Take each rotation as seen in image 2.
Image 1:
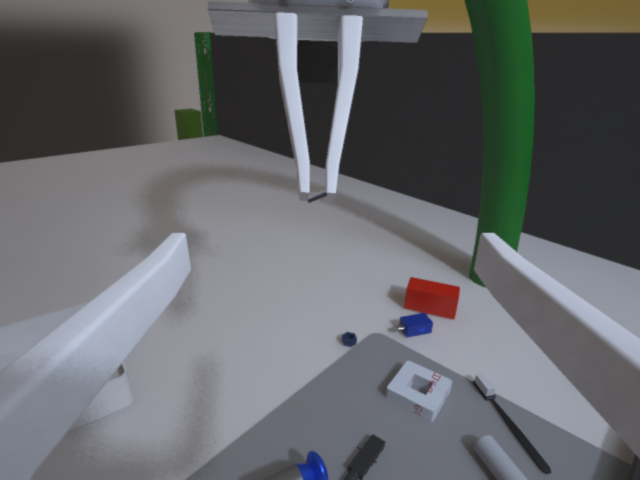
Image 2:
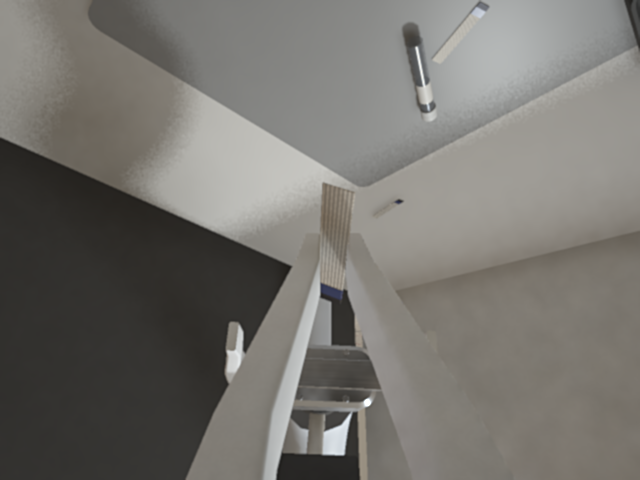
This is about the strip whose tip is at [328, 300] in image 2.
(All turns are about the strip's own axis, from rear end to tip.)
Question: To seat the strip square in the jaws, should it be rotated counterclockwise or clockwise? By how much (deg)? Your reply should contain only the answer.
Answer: Counterclockwise, 23 deg
